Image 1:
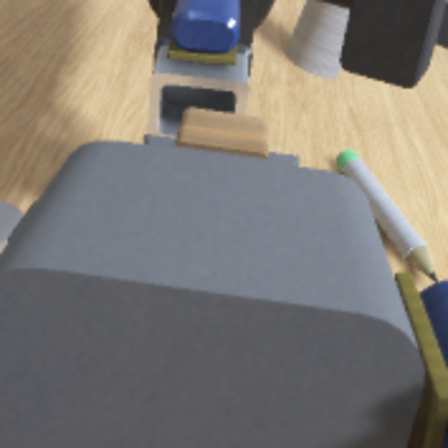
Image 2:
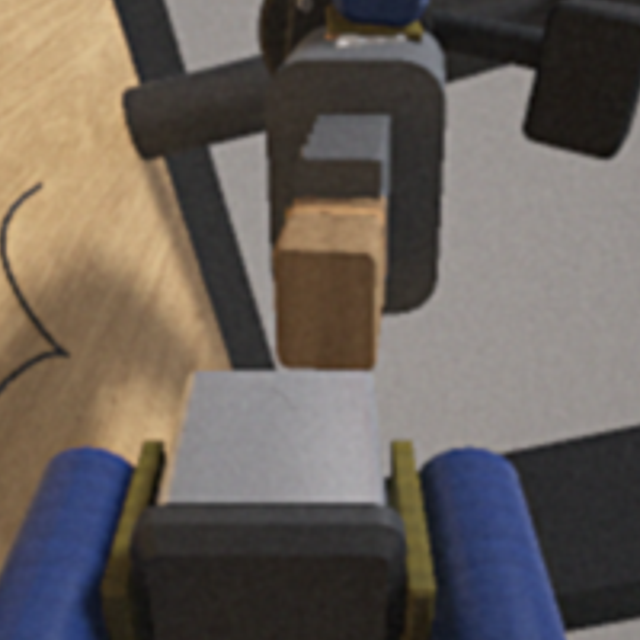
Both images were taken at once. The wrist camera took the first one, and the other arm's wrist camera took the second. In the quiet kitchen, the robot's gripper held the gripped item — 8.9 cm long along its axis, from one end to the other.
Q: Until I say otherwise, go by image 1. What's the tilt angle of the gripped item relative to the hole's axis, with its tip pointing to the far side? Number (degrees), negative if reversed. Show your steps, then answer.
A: Tip at (222, 140)
50 mm back along its center line: (208, 246)
If it were straight, that would be at (218, 276)
The difference has a component of 28.0 px to the near side
At about 4.68 px/mm, that's 28.0 / 4.68 = 6.0 mm
Its tail end leans asin(6.0 / 50) = 7° that way, so its tip points to the far side
=> 7
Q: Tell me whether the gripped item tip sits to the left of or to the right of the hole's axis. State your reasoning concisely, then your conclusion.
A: Tip at (222, 140), hole at (196, 113)
Gap along the axis ≈ 23.6 mm
Pushed straight in, it lands at (224, 98)
Its miss has a component of 26.2 px right
Scale that way ≈ 3.67 px/mm
Offset = 26.2 / 3.67 = 7.1 mm
=> right
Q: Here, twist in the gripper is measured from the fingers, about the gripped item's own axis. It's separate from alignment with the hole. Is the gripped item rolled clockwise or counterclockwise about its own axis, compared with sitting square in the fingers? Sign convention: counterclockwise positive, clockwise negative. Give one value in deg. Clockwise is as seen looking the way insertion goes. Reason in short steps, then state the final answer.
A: Across its tip, its midline runs from (183, 134) to (262, 145)
Square in the fingers, that would run from (183, 139) to (262, 141)
So it's rolled about 7° clockwise
=> -7
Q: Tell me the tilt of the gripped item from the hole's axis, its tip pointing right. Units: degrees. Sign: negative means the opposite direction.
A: 3
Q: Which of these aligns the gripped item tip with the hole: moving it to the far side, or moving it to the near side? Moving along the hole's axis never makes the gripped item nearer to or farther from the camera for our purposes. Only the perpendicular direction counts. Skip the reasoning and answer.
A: far side
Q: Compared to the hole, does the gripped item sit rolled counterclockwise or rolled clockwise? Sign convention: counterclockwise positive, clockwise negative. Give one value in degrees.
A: -1
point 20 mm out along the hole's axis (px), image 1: (192, 148)
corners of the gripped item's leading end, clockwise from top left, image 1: (187, 106), (266, 118), (257, 172), (180, 161)
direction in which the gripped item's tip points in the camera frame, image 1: [0.04, -0.33, 0.94]
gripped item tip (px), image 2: (324, 312)
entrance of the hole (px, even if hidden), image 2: (282, 463)
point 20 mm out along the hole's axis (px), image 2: (287, 368)
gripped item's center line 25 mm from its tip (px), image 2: (341, 244)
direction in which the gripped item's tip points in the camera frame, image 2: [-0.12, 0.40, -0.91]
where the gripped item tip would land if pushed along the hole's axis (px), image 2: (325, 416)
